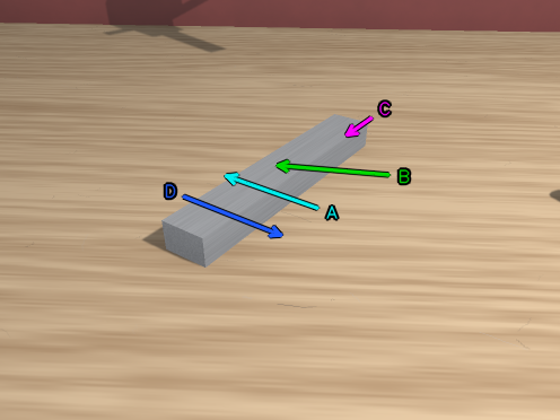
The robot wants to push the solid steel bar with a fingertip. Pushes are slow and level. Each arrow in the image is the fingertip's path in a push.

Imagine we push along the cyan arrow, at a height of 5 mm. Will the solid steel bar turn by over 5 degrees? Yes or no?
Yes
